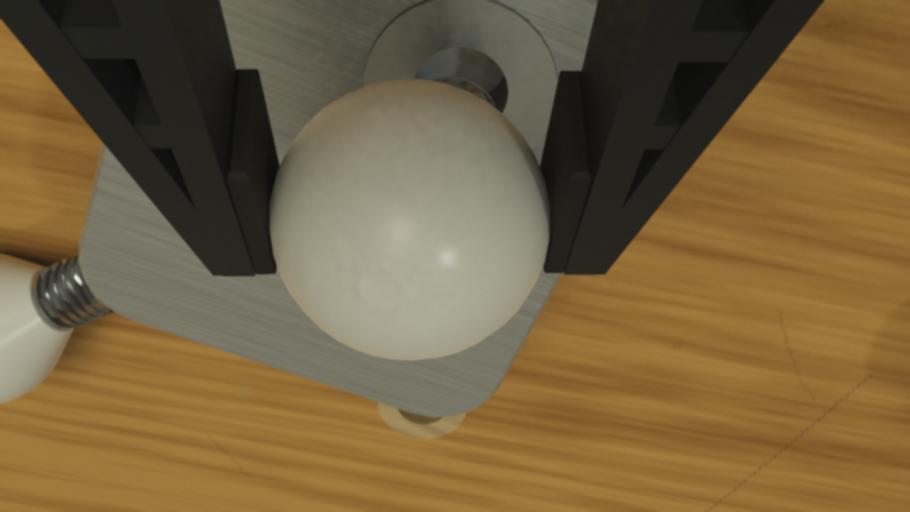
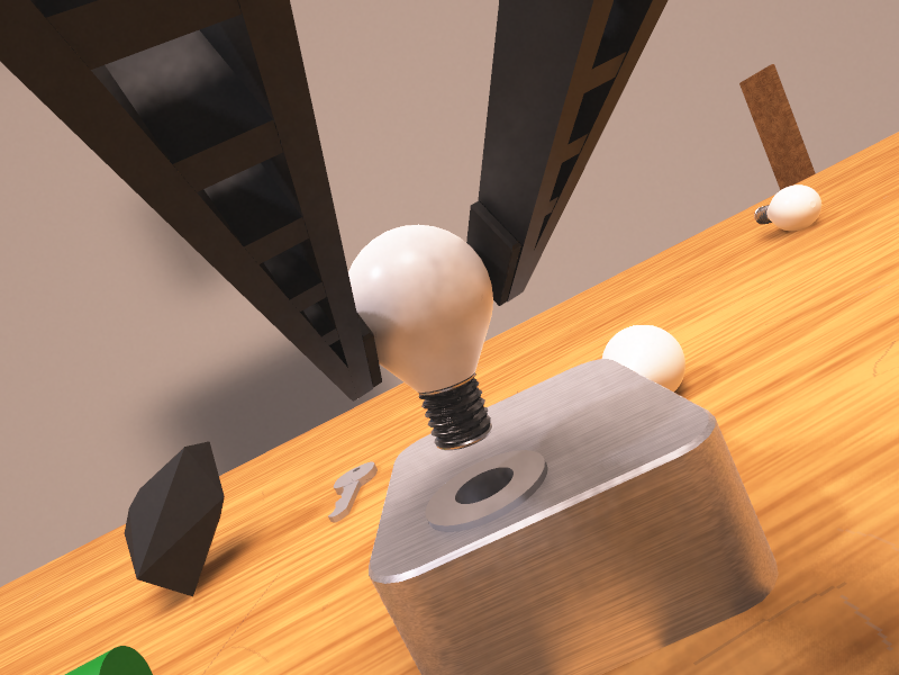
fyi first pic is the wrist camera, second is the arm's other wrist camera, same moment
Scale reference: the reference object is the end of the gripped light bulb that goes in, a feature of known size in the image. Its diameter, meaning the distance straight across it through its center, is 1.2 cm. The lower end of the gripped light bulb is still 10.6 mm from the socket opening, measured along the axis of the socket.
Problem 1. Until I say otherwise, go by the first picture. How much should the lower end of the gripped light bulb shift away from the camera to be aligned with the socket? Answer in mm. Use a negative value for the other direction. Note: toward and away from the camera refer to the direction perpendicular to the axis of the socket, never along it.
1

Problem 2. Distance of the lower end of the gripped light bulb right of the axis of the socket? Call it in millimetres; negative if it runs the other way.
-1

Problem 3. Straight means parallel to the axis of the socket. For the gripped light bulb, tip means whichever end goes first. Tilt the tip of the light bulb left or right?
Left

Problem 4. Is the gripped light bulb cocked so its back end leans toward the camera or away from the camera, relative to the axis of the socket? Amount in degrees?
4.0 degrees toward

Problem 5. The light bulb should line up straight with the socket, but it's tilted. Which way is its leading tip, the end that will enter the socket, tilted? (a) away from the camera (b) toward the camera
a

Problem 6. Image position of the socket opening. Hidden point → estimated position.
[460, 92]

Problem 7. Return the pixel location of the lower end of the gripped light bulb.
[452, 121]

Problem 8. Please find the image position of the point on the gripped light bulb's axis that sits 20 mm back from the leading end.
[424, 187]

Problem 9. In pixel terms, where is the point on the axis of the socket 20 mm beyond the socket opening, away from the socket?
[453, 162]

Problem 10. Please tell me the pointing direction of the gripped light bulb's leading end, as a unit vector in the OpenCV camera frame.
[0.15, -0.47, 0.87]

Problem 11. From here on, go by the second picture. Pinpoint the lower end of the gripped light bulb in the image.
[464, 437]

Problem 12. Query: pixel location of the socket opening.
[484, 484]

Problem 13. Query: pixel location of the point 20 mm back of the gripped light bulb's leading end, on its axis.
[432, 340]

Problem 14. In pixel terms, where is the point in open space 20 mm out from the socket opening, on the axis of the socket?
[440, 395]

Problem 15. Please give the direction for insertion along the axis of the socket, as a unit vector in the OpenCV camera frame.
[0.43, 0.90, 0.12]

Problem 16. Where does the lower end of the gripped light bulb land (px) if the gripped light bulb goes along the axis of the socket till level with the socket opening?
[487, 484]

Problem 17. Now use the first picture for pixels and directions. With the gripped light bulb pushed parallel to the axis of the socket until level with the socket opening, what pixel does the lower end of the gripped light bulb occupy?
[456, 86]

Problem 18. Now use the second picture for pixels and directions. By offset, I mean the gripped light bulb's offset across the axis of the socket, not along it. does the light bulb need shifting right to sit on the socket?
no

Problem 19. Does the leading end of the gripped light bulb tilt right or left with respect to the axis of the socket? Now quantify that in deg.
7.0 degrees left

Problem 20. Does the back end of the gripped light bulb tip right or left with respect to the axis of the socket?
right

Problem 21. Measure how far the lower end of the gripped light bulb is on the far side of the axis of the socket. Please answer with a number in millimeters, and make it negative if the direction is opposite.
-1

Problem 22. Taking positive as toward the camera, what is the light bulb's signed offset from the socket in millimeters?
+1 mm
